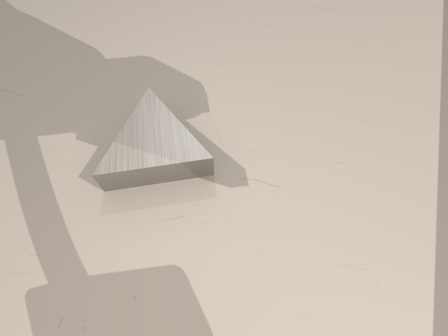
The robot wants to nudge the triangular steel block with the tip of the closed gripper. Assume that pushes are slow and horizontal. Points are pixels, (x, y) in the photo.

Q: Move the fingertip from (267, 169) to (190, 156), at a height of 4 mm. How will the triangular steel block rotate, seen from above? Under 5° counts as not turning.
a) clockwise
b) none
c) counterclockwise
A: a
